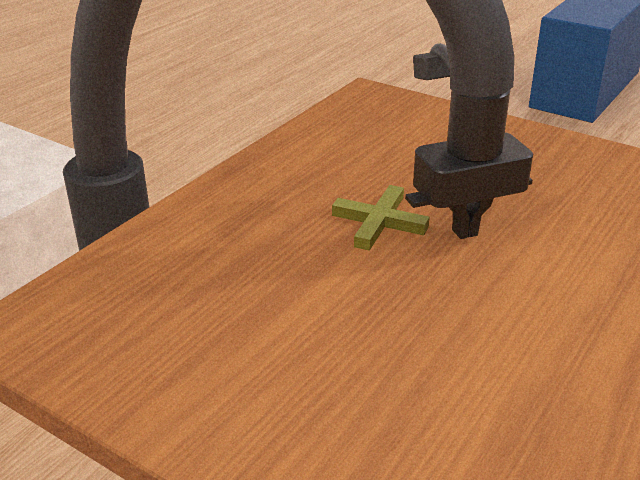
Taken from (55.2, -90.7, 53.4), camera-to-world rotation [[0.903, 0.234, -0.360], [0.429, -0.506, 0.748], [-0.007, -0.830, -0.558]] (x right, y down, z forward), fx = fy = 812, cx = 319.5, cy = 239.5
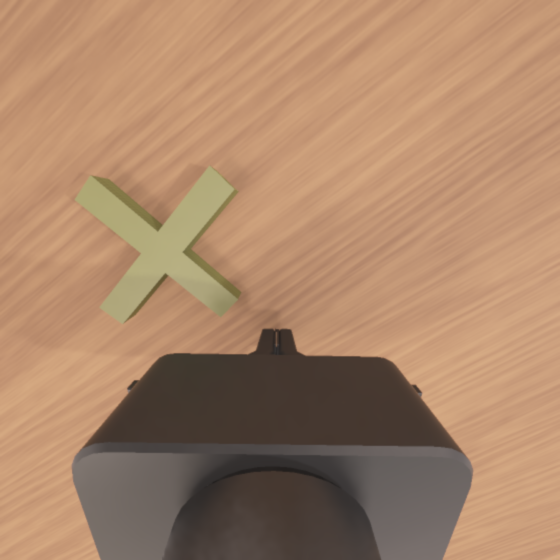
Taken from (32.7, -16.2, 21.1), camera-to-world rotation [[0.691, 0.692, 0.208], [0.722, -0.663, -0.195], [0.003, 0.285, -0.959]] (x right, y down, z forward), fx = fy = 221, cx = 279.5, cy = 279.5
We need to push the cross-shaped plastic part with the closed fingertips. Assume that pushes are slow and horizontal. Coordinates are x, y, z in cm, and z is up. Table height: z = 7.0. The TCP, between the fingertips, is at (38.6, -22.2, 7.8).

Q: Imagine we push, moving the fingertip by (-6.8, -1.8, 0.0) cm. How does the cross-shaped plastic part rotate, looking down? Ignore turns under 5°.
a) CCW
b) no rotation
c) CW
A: c
